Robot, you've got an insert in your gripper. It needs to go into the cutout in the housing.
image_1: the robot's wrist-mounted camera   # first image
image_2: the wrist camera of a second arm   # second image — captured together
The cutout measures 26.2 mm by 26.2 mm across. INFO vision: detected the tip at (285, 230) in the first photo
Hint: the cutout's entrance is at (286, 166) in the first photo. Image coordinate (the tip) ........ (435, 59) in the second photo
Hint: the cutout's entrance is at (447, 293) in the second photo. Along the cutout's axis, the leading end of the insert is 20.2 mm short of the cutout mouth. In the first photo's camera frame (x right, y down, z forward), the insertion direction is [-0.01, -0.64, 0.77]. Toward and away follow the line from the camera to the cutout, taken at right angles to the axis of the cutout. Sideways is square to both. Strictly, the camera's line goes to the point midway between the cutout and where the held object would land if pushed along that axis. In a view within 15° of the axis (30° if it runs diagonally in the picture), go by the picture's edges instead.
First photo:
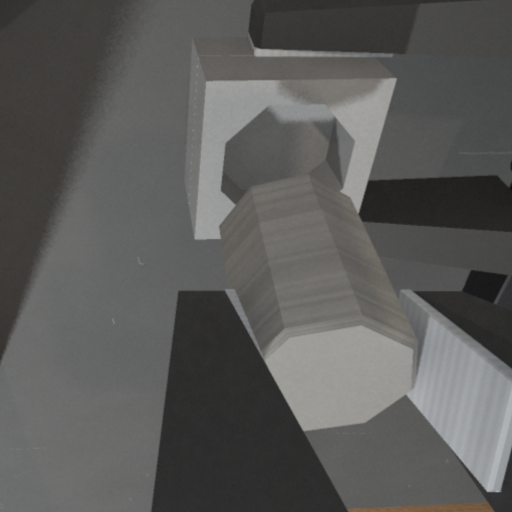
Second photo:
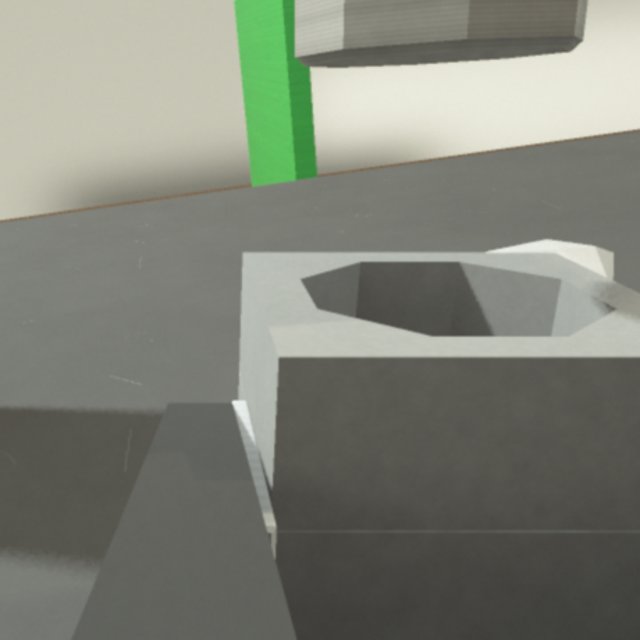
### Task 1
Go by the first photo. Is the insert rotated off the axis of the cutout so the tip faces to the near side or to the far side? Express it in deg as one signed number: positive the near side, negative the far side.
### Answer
+1.3

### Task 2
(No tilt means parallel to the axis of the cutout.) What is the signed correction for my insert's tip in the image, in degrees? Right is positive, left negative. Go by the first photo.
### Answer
-3.2°

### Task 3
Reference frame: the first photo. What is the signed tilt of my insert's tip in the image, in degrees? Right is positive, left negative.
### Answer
3.2°
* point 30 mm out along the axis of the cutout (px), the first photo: (325, 250)
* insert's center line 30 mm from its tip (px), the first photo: (321, 353)
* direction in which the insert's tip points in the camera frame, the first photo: [0.03, -0.67, 0.74]
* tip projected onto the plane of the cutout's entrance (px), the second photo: (410, 281)
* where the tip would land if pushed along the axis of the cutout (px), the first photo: (264, 176)
